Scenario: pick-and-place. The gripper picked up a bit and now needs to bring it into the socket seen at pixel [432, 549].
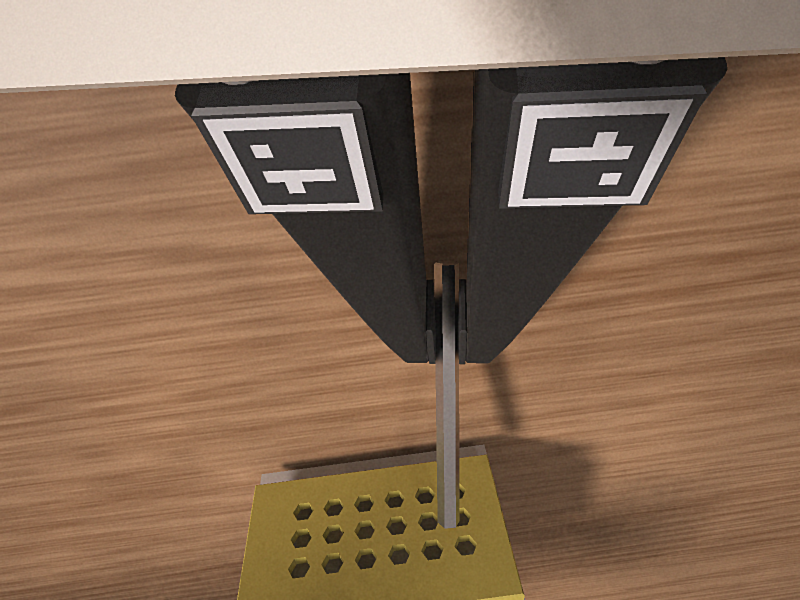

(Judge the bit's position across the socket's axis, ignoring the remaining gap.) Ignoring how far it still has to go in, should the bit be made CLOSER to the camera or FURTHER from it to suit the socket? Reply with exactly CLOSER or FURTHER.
CLOSER
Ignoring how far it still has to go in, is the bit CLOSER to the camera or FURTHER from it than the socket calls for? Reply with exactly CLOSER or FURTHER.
FURTHER
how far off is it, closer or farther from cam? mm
farther, 3.2 mm
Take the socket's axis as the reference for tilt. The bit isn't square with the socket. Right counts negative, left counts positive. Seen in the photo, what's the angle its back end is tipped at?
-4.4°
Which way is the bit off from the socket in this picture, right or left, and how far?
Right, 5.6 mm
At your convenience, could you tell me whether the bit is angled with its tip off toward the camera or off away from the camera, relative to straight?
Toward
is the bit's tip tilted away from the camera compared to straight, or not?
no
